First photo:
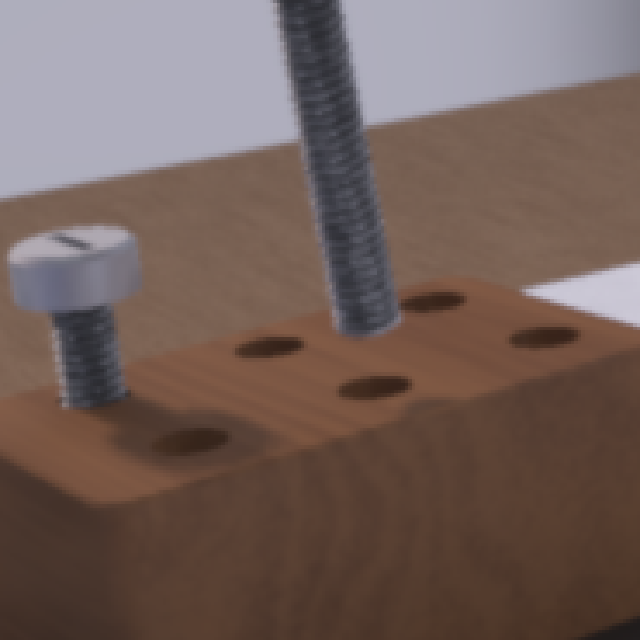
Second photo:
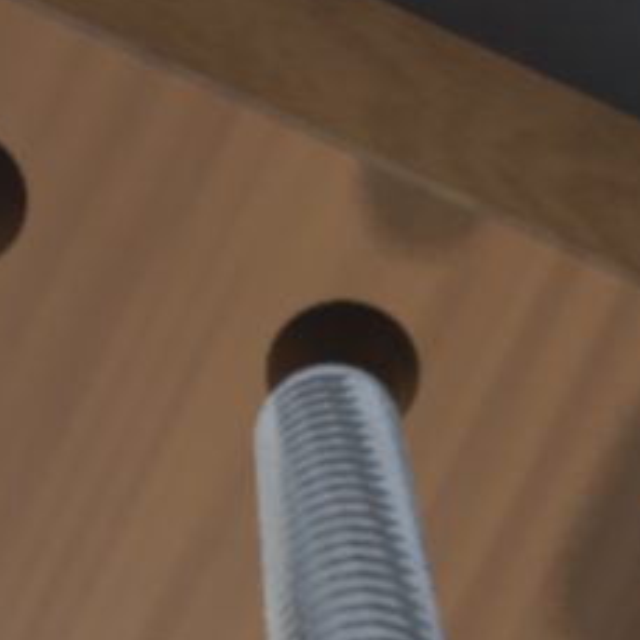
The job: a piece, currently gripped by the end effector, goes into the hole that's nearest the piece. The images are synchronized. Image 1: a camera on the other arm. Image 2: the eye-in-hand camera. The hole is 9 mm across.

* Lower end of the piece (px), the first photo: (368, 325)
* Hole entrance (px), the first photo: (374, 387)
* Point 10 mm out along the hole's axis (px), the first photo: (365, 304)
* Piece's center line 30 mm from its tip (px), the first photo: (320, 75)
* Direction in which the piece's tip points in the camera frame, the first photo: [0.18, 0.87, 0.45]
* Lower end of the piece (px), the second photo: (328, 429)
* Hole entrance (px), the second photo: (342, 372)
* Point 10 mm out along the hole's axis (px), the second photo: (330, 448)
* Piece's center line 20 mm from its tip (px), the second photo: (353, 618)
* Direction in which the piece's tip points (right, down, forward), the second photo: [-0.17, -0.21, 0.96]
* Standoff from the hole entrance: 7 mm
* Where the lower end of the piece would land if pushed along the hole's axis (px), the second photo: (337, 373)
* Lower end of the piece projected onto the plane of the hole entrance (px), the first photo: (375, 386)
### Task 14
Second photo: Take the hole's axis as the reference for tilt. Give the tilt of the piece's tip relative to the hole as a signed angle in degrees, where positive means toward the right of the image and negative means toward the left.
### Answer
-7°
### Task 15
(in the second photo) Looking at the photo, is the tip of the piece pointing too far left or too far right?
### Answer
It's pointing too far left.
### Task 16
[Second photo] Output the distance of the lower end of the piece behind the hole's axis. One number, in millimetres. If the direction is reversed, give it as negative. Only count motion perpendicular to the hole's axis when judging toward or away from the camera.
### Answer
0
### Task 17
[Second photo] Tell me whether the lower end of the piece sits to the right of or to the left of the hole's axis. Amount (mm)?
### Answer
0 mm
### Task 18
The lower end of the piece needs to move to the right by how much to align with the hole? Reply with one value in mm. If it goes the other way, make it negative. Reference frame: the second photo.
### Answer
0
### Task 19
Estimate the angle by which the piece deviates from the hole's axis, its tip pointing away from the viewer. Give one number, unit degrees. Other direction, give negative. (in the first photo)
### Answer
6
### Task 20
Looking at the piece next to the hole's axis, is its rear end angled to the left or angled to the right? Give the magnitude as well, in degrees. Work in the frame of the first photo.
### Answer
Left, 5°
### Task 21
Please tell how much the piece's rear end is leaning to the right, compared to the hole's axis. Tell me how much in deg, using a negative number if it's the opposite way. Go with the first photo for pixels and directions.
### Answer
-5
